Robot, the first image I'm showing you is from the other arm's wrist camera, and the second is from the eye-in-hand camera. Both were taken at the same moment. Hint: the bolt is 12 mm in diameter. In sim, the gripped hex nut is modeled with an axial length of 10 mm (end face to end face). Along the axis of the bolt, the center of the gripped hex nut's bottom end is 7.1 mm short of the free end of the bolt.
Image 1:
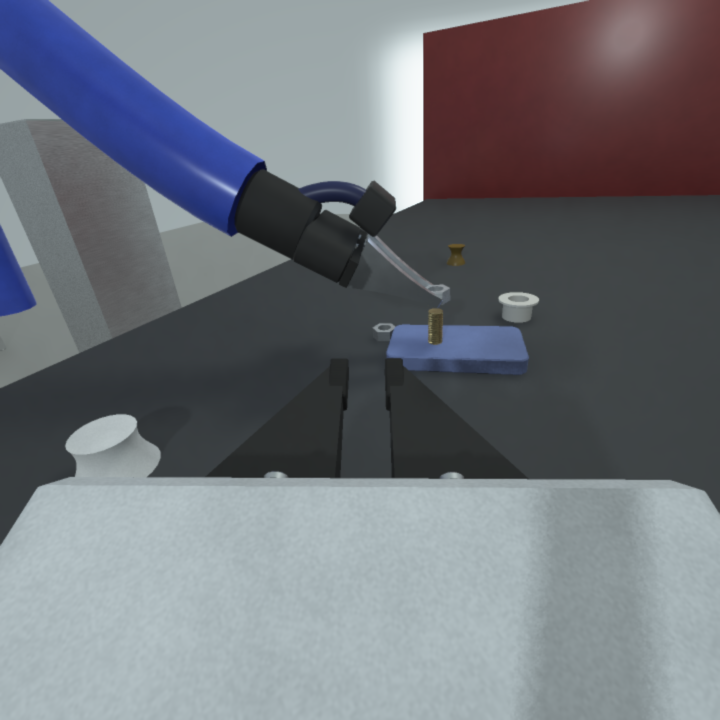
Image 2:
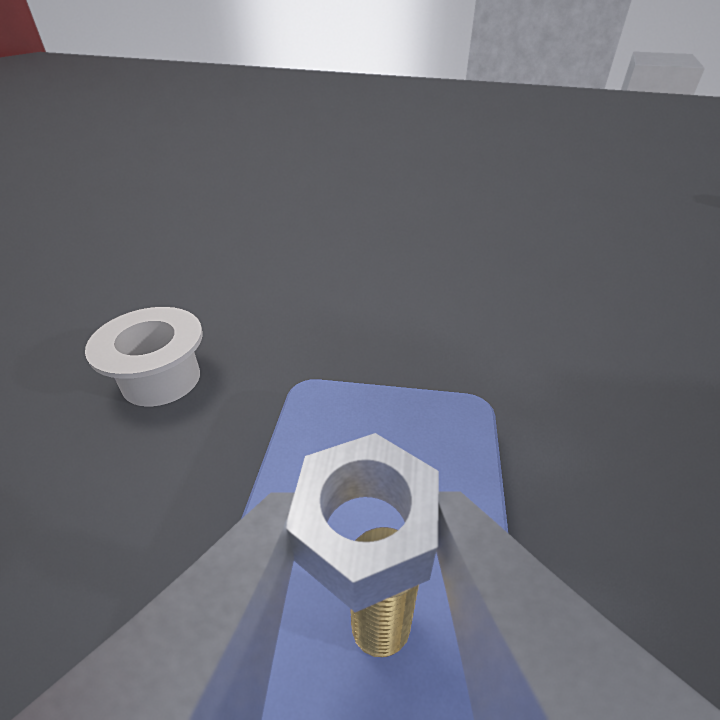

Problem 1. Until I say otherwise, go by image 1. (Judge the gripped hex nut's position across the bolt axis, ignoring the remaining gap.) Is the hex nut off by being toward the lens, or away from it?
Away from the lens, 3.1 mm.
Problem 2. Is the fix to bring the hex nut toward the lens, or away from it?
Toward the lens, 3.1 mm.
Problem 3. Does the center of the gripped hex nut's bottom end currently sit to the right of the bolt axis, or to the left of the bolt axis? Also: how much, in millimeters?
Right, 0.1 mm
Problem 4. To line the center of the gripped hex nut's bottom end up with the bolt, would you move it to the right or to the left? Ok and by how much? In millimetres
Left, 0.1 mm
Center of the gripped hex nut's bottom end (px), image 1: [435, 301]
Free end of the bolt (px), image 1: [435, 310]
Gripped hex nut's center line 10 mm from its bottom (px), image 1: [435, 288]
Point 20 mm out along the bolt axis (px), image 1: [436, 286]
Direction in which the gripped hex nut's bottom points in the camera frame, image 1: [0.11, 0.88, 0.46]
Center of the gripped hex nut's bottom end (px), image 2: [366, 534]
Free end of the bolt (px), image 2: [385, 559]
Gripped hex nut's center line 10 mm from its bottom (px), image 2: [365, 498]
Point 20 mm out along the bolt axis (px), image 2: [390, 486]
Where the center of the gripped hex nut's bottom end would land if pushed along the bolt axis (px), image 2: [365, 556]
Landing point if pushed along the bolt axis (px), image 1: [435, 309]
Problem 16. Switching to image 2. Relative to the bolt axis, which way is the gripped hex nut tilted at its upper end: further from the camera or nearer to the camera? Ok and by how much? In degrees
Nearer, 2 deg
